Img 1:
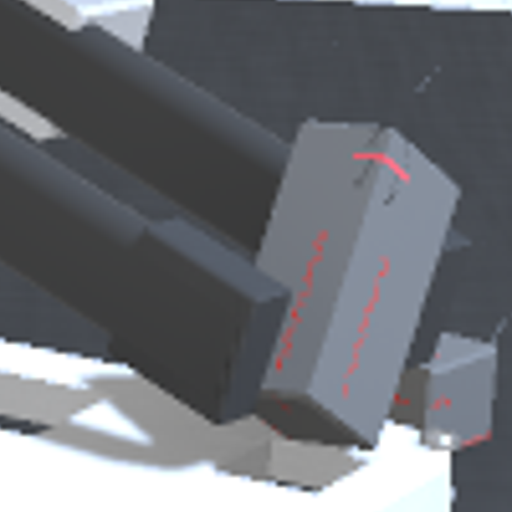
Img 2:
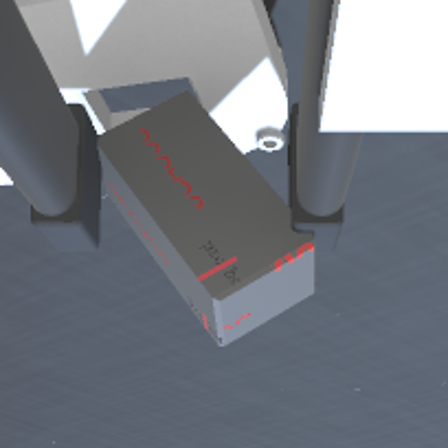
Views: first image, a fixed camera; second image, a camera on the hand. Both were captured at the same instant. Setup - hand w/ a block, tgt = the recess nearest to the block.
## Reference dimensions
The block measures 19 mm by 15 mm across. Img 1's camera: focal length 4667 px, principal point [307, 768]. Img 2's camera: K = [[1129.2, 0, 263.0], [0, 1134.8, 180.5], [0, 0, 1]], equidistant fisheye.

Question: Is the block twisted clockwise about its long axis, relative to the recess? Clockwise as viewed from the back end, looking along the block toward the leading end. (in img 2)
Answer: Yes

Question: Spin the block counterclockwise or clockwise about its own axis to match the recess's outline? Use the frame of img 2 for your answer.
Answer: Counterclockwise

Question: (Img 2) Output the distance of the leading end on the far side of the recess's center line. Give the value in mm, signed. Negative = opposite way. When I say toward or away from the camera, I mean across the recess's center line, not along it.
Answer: 0.0

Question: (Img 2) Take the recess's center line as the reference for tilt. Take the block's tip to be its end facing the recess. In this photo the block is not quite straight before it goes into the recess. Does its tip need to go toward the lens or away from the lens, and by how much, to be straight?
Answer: Toward the lens, 13°

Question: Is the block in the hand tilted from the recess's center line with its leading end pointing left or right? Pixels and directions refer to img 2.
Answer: Left

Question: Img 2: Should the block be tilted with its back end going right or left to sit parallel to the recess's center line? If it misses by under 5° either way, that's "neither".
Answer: Left
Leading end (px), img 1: [295, 420]
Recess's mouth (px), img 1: [292, 462]
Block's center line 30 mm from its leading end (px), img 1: [361, 217]
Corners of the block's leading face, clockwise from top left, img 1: [222, 390], [303, 401], [368, 450], [287, 440]
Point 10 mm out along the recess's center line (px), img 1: [298, 391]
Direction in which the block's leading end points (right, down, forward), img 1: [-0.30, 0.94, -0.19]
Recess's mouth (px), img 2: [146, 112]
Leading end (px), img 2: [144, 139]
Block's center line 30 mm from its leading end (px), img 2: [235, 255]
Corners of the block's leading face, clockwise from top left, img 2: [95, 136], [182, 92], [189, 141], [107, 185]
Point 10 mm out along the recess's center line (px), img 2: [143, 159]
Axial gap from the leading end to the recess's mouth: 5.8 mm
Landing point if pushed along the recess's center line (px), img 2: [146, 112]
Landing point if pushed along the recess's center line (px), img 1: [292, 462]
